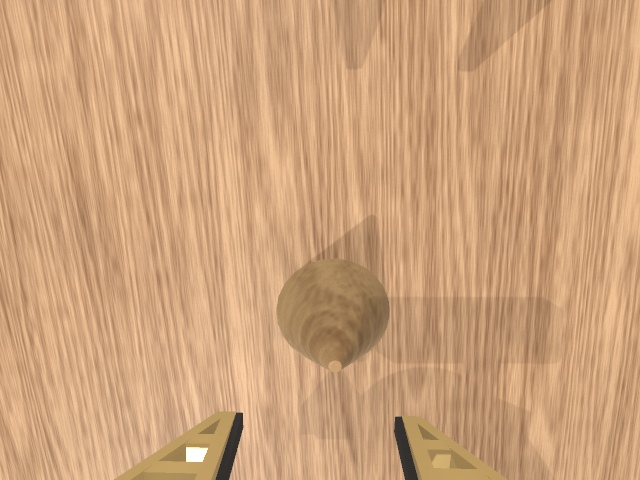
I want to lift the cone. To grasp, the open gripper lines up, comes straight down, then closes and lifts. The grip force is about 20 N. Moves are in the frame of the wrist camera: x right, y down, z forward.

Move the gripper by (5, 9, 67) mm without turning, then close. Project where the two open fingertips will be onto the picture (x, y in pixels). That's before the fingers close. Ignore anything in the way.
(287, 372) and (379, 375)

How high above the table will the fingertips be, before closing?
32 mm

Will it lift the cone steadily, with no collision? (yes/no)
no

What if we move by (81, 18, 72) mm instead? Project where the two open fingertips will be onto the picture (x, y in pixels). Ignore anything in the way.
(480, 392) and (570, 394)
